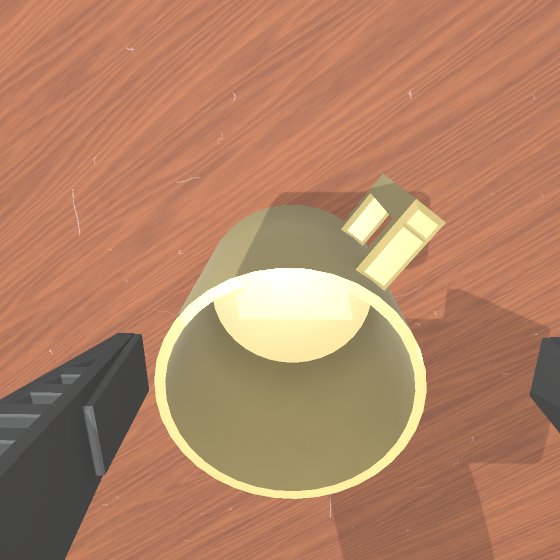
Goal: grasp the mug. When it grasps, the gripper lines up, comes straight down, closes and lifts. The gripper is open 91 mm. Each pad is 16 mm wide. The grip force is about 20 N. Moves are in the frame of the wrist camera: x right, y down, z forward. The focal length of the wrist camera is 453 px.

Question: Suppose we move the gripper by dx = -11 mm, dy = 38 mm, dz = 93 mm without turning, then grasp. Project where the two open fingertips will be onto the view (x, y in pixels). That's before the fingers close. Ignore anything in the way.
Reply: (183, 409) and (390, 412)

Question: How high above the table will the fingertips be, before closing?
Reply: 45 mm

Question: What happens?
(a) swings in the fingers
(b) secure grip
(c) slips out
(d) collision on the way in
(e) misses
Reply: c

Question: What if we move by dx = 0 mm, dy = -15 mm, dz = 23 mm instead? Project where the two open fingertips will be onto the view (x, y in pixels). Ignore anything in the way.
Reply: (169, 295) and (488, 297)
